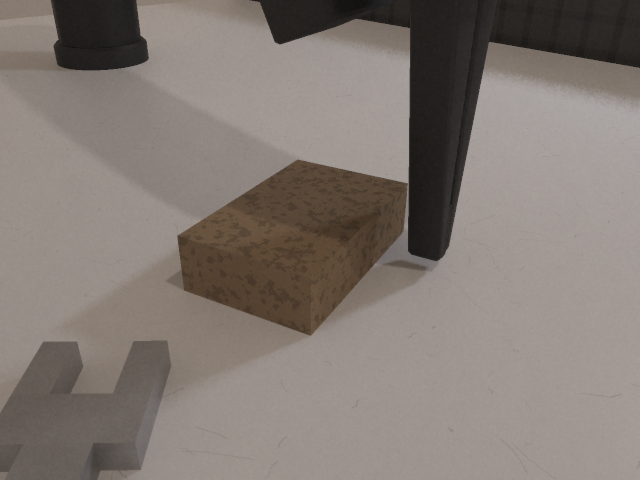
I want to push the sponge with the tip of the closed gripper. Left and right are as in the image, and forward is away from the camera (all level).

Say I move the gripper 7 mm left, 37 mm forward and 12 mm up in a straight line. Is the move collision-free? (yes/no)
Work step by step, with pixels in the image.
Path of the gripper's tip: (428, 252) to (403, 190)
Height above the table: 6 mm to 18 mm
After 21 mm, a finger hits the sponge at (395, 195).
Answer: no
